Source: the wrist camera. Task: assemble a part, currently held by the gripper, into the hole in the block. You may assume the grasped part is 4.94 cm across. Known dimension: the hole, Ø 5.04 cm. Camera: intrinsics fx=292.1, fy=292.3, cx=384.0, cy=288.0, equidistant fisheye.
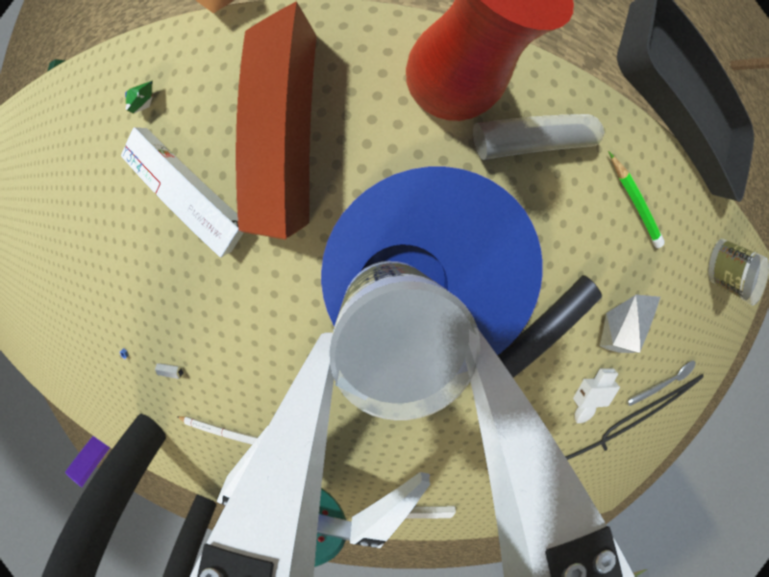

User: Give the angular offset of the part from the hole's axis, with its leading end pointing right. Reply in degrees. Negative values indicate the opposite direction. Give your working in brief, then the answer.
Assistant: Leading end at (390, 307)
50 mm back along its center line: (401, 342)
If it were straight, that would be at (390, 365)
The difference has a component of 12.9 px right
At about 2.71 px/mm, that's 12.9 / 2.71 = 4.8 mm
Its rear end leans asin(4.8 / 50) = 6° that way, so its leading end points left
Answer: -6

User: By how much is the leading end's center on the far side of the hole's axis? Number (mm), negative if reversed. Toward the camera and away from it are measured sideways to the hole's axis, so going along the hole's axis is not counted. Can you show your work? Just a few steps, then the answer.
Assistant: Leading end at (390, 307), hole at (403, 288)
Gap along the axis ≈ 10.5 mm
Pushed straight in, it lands at (390, 299)
Its miss has a component of 9.9 px farther from the camera
Scale that way ≈ 1.66 px/mm
Offset = 9.9 / 1.66 = 6.0 mm
Answer: 6.0

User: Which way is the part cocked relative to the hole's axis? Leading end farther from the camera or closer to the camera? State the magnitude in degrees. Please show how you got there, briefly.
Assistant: Leading end at (390, 307)
50 mm back along its center line: (401, 342)
If it were straight, that would be at (390, 365)
The difference has a component of 20.9 px closer to the camera
At about 2.2 px/mm, that's 20.9 / 2.2 = 9.5 mm
Its rear end leans asin(9.5 / 50) = 11° that way, so its leading end points farther from the camera
Answer: Farther, 11°
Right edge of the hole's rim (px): (448, 286)
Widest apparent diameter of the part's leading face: 85 px
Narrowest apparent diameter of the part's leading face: 82 px
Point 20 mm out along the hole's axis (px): (404, 304)
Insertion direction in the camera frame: [0.02, -0.38, 0.93]
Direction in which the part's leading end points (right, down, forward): [-0.07, -0.19, 0.98]
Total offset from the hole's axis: 9.5 mm
